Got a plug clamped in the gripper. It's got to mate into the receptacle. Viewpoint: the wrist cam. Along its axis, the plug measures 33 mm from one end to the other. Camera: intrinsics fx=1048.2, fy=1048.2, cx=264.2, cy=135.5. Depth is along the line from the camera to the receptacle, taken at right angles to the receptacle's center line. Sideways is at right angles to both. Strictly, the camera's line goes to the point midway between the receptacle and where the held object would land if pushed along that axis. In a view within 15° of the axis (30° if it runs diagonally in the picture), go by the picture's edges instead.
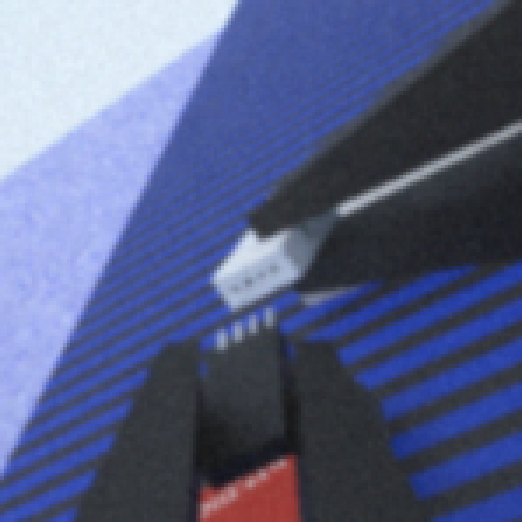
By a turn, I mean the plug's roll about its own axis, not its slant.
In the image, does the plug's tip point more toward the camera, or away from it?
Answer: Away

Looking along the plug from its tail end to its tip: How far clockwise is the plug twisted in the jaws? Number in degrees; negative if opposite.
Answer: -28
